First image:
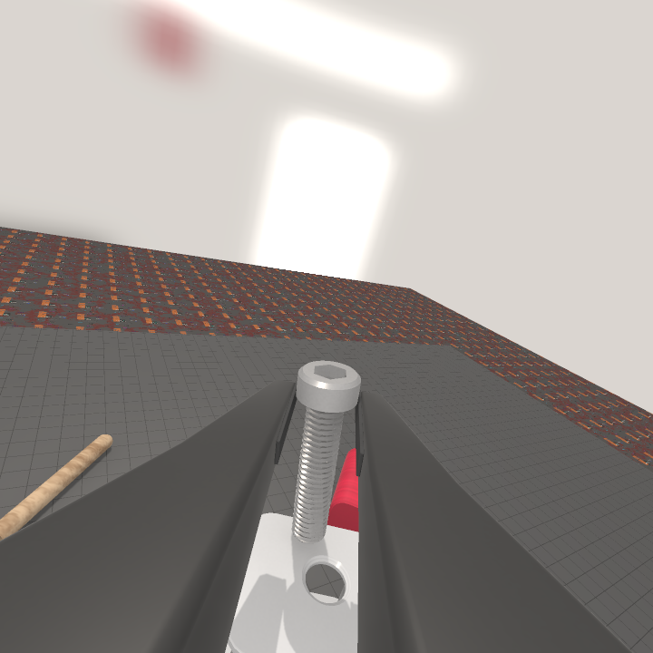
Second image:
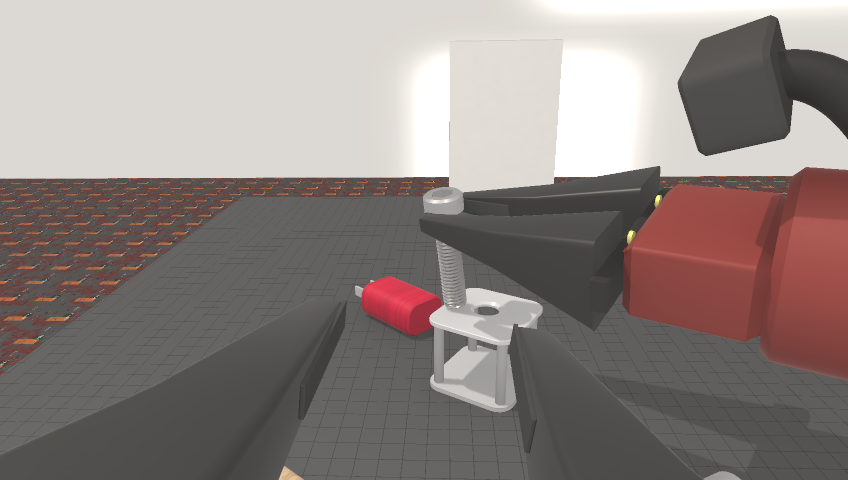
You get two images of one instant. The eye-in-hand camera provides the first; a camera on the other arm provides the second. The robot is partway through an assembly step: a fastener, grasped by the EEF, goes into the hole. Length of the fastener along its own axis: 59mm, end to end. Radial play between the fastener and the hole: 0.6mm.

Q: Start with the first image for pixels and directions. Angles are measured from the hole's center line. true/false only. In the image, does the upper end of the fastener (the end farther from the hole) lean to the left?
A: true

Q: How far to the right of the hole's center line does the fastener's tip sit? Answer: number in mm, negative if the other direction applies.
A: -10.8

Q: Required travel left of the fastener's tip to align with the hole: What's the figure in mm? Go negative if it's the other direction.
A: -10.8

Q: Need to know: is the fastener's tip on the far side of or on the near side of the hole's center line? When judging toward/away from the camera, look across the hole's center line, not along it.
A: Far side

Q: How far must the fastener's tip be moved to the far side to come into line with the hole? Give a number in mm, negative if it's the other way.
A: -11.5
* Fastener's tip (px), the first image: (308, 530)
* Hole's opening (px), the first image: (326, 578)
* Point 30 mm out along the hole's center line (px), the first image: (354, 506)
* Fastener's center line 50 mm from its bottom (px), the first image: (326, 400)
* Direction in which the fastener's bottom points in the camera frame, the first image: [-0.12, 0.94, 0.31]
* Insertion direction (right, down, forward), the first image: [-0.26, 0.90, 0.34]
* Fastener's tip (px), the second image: (455, 302)
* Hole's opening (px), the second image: (486, 308)
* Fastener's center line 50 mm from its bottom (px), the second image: (444, 212)
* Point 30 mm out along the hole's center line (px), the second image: (488, 252)
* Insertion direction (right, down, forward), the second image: [0.01, 0.94, 0.33]
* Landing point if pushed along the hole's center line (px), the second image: (455, 307)
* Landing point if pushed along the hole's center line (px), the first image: (306, 535)

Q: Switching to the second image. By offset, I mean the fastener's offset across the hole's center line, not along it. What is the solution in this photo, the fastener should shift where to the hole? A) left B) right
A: B

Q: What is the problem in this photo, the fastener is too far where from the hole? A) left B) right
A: A
